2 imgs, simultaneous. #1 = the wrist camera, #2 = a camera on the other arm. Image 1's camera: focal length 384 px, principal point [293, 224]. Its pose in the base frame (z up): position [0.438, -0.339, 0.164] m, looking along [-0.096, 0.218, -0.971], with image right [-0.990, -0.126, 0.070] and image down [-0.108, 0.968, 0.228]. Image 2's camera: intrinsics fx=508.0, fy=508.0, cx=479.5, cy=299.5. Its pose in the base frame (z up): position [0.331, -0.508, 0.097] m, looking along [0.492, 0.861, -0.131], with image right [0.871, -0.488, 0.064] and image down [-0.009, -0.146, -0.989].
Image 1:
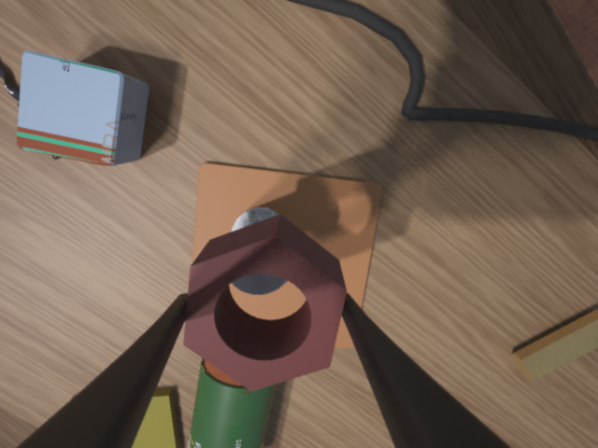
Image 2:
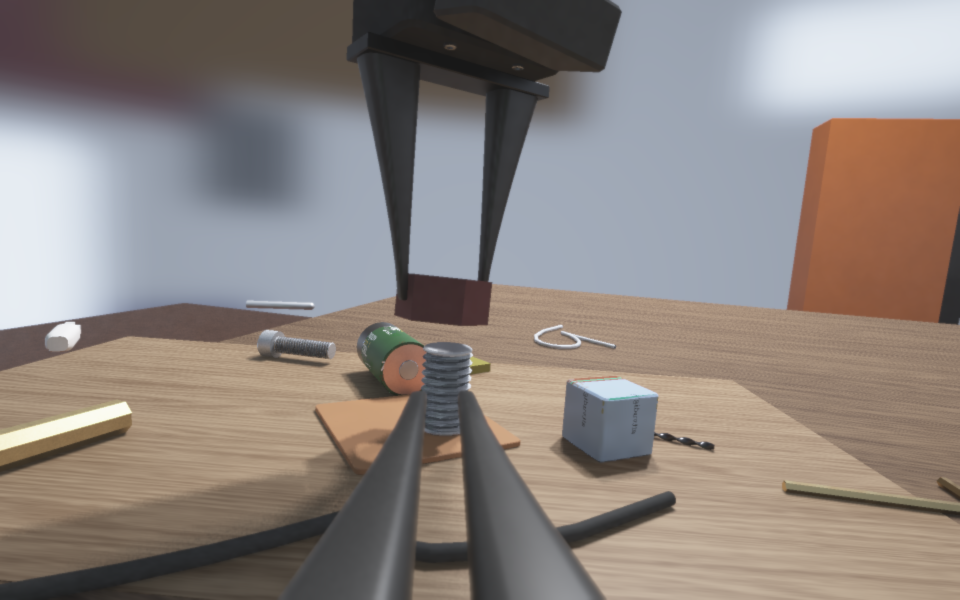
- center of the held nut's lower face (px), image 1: [269, 283]
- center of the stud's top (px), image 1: [258, 263]
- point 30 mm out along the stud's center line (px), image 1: [255, 302]
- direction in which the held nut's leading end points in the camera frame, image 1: [0.02, -0.28, 0.96]
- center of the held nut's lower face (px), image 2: [440, 320]
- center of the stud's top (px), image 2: [448, 347]
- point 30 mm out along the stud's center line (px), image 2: [451, 284]
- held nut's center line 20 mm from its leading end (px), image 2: [445, 278]
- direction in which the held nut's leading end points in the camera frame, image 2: [-0.10, 0.99, 0.03]
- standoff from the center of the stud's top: 13 mm
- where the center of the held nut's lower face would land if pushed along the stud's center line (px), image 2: [439, 346]
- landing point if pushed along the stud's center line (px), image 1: [269, 269]

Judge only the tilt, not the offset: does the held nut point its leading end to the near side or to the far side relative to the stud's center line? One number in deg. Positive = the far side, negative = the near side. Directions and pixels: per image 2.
-5.7

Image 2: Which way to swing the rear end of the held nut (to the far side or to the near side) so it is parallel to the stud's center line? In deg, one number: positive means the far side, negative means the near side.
-5.7

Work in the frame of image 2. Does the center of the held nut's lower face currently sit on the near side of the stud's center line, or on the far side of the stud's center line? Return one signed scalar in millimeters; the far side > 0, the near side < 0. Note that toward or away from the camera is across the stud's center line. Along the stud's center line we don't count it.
0

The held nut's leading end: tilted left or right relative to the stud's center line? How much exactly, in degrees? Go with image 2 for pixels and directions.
left, 2.7 degrees
